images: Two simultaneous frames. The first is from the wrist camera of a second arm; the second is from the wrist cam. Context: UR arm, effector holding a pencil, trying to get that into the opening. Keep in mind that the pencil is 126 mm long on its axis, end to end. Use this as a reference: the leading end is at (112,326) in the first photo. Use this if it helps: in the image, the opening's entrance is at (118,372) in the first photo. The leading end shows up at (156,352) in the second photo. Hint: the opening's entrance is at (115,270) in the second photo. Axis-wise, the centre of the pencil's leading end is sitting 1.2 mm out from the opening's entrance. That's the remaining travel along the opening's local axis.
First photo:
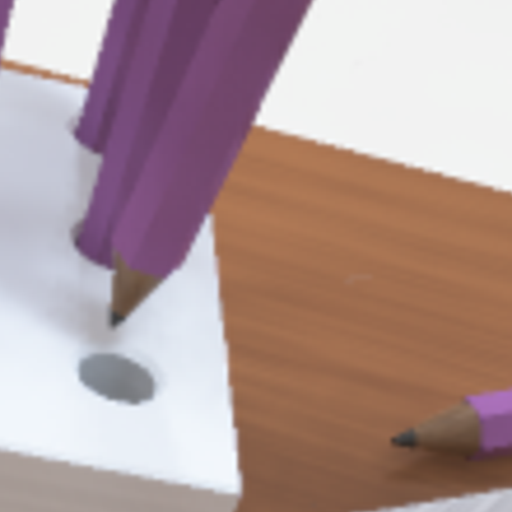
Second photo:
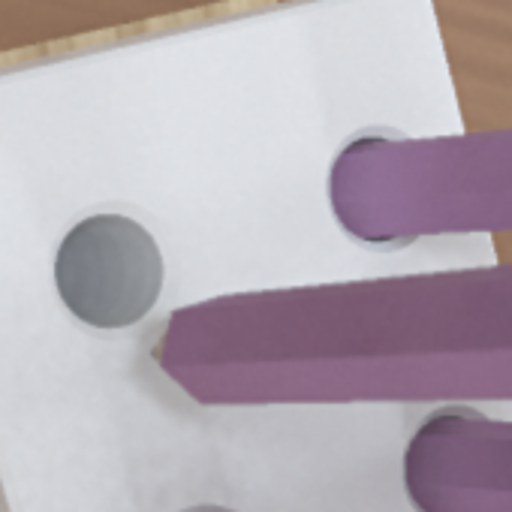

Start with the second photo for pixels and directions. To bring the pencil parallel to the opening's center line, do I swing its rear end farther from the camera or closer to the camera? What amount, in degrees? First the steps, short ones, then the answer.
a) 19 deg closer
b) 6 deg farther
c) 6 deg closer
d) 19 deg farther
If it were straight, the pencil would be seen about 28° from end-on
It's seen about 22° from end-on
Its rear end leans 28 - 22 = 6° closer to the camera, so its leading end points farther from the camera
Answer: b
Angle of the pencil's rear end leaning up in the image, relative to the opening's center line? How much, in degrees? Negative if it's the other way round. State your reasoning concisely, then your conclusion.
Leading end at (156,352)
50 mm back along its center line: (402,337)
If it were straight, that would be at (460,356)
The difference has a component of 20.7 px up in the image
At about 12.38 px/mm, that's 20.7 / 12.38 = 1.7 mm
Its rear end leans asin(1.7 / 50) = 2° that way, so its leading end points down in the image
Answer: 2
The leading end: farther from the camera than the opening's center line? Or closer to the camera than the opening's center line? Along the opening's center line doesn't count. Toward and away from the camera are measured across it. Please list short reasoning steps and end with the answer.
The second photo: leading end at (156,352), opening at (115,270)
The first photo: leading end at (112,326), opening at (118,372)
Let g be the gap along the axis, d the offset away from the second photo's camera, and s the offset downward in the second photo
s ≈ 7.9 mm
In the second photo it looks 3.3 mm out along the axis: 0.46 g + 0.89 d - 0.03 s = 3.3
In the first photo it looks 5.6 mm out along the axis: 0.82 g + 0.04 d + 0.57 s = 5.6
Solving: g = 1.2 mm, d = 3.4 mm
Answer: farther
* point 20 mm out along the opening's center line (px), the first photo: (160,248)
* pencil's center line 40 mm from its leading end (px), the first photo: (227,83)
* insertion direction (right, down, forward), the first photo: [-0.24, 0.67, 0.71]
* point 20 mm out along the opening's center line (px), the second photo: (224,266)
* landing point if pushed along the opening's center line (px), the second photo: (150,352)
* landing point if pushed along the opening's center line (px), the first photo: (110,333)
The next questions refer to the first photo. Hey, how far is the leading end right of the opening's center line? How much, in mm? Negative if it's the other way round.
-2.8
